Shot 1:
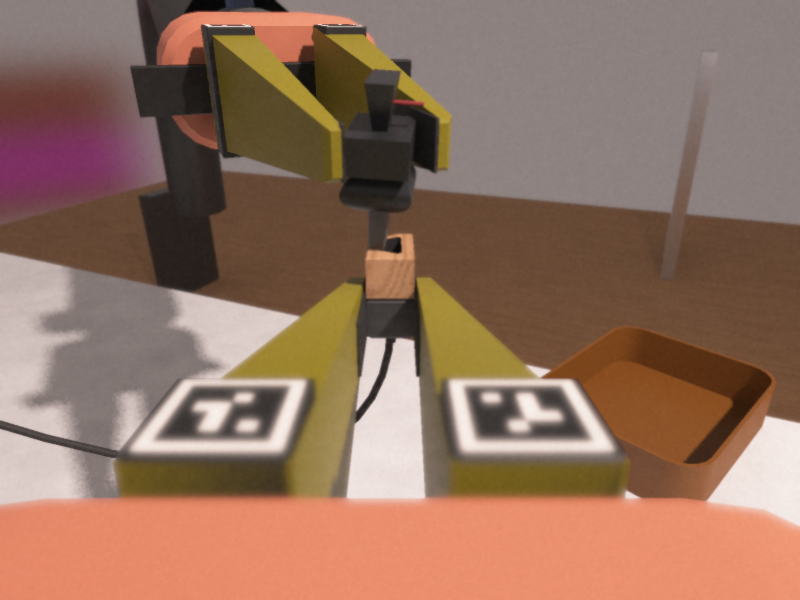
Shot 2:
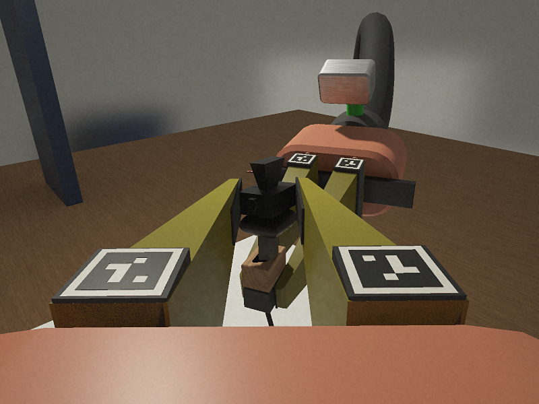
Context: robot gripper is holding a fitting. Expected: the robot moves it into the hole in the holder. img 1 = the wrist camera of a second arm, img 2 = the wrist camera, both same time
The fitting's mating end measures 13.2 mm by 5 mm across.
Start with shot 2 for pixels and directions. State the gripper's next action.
Tilt the fitting's back end 8° to the near side, pivoting on its leading end. Turn it 5° counterclockwise, as seen from its back end. Move the fitting 3 mm left and 2 mm to the far side. Then slide it straight in.

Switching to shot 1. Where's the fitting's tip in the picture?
x=378, y=240

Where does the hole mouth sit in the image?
x=390, y=245

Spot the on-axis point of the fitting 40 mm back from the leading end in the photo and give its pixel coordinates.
x=382, y=94

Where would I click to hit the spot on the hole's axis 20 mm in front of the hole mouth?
x=389, y=174

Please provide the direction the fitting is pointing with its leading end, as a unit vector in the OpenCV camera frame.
[-0.05, 0.85, 0.53]

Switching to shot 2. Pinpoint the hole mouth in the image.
x=264, y=255

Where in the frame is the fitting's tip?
x=270, y=255

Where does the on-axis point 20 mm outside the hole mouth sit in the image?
x=262, y=216

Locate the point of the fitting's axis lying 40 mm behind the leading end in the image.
x=268, y=169

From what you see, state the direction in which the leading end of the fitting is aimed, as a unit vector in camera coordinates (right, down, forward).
[0.02, 0.96, 0.28]

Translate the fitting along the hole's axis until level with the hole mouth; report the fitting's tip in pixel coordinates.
x=270, y=257

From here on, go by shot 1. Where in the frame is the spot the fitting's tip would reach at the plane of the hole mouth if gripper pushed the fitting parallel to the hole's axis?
x=378, y=243
